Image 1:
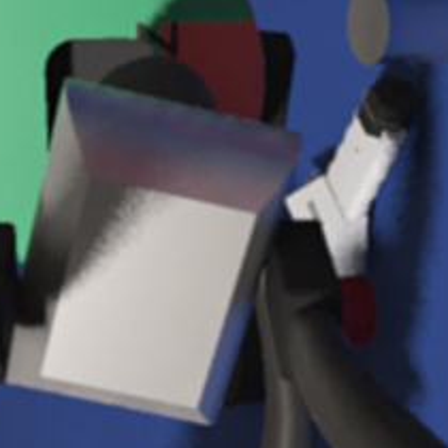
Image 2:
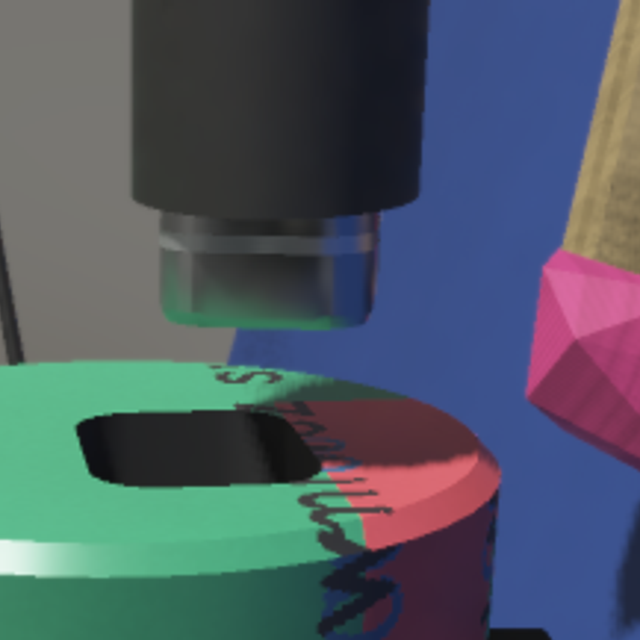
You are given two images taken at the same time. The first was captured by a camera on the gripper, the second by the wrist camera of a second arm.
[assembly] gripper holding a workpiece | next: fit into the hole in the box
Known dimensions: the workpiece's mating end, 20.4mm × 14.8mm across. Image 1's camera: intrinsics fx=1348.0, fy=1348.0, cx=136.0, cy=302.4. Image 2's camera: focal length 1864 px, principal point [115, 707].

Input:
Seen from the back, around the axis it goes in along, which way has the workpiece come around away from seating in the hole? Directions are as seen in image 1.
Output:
Clockwise

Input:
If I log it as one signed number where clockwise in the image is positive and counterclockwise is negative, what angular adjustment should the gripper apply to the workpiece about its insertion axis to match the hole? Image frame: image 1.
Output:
-14°

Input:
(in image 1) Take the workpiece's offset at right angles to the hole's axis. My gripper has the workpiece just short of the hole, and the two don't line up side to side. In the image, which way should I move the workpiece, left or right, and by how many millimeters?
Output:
Left, 5.6 mm

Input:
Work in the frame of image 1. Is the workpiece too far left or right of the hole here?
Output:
right

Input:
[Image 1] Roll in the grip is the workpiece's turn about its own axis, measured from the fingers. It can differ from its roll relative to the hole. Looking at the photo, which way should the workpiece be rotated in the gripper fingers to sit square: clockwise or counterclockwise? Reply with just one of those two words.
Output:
counterclockwise

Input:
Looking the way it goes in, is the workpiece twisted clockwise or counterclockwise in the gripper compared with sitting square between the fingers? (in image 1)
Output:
It's twisted clockwise in the gripper.

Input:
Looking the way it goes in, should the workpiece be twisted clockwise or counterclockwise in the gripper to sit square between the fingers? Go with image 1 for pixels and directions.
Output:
It should be twisted counterclockwise in the gripper.
